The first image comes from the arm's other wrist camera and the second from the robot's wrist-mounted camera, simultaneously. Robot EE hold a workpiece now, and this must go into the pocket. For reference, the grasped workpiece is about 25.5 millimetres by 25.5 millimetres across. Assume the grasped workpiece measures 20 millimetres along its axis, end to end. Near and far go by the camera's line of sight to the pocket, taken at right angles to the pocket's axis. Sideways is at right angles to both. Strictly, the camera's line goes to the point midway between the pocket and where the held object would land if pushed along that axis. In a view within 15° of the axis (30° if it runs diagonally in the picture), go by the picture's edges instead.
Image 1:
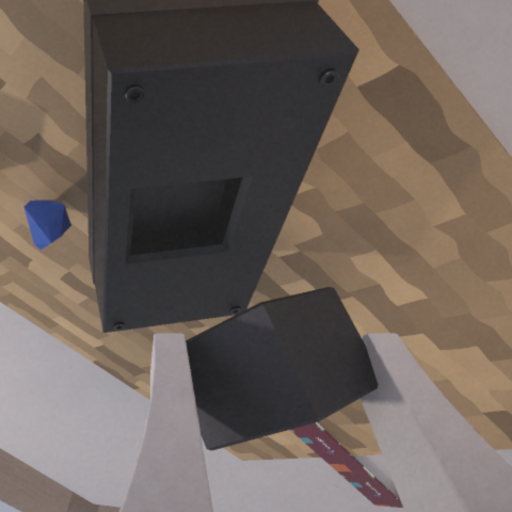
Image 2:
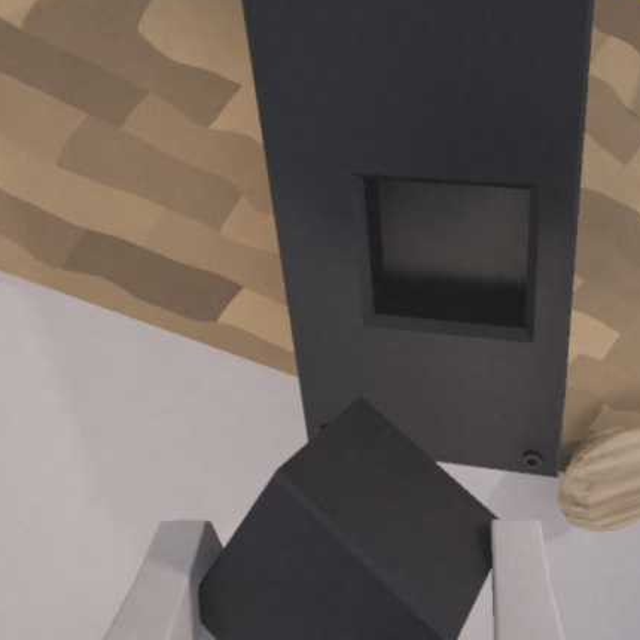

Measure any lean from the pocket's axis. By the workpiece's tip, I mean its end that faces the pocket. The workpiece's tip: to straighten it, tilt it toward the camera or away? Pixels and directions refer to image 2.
Toward, by 13.3°.

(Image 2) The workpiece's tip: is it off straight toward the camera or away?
Away, by 13.3°.

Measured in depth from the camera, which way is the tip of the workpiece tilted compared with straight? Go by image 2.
Away from the camera

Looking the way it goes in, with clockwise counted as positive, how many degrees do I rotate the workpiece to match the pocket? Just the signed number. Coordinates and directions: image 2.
-30.3

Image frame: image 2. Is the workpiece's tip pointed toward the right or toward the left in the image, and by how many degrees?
Toward the right, 15.3°

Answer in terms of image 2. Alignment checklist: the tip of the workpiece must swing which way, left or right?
left

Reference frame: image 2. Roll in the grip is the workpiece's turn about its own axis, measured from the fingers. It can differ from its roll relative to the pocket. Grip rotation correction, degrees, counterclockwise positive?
+35.7°

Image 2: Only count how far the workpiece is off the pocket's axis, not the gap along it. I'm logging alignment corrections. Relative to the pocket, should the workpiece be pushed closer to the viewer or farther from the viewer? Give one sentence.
It should be pushed closer to the viewer.
